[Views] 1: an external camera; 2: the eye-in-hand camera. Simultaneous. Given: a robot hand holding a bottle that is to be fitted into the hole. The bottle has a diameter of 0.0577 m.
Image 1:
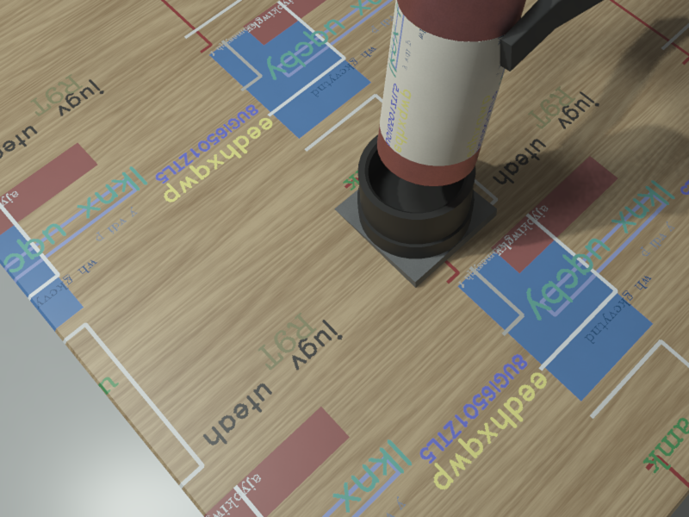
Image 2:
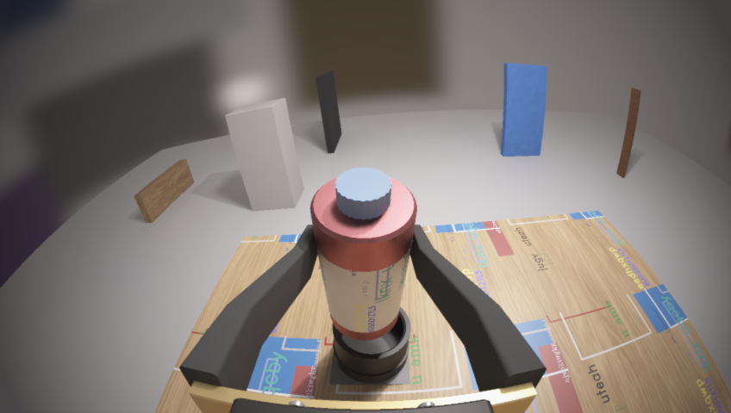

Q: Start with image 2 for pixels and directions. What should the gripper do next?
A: Tilt the bottle's back end 10 deg further from the camera, pivoting on its leading end. Move the bottle 0.64 cm to the right and 0.11 cm further from the camera. Then slide it straight in.
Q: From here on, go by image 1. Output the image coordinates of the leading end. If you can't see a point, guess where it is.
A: [426, 150]
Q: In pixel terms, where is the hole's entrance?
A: [416, 169]
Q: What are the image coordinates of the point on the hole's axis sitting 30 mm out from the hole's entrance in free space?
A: [417, 138]
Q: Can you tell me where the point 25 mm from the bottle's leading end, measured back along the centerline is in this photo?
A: [434, 117]
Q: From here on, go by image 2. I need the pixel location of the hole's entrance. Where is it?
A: [371, 325]
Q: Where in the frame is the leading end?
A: [364, 310]
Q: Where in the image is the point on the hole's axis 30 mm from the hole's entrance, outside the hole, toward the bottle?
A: [371, 304]
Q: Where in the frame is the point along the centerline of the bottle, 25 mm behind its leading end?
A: [364, 295]
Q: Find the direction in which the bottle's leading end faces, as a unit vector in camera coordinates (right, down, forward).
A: [0.00, 0.75, 0.66]
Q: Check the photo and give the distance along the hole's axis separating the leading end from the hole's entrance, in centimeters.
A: 2.37
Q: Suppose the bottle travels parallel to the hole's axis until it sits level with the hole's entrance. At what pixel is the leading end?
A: [364, 326]
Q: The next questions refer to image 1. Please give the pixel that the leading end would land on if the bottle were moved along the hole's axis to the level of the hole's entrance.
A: [425, 173]
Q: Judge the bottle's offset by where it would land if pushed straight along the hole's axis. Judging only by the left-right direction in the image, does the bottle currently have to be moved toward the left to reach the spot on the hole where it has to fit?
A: Yes
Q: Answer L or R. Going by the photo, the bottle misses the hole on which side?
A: R
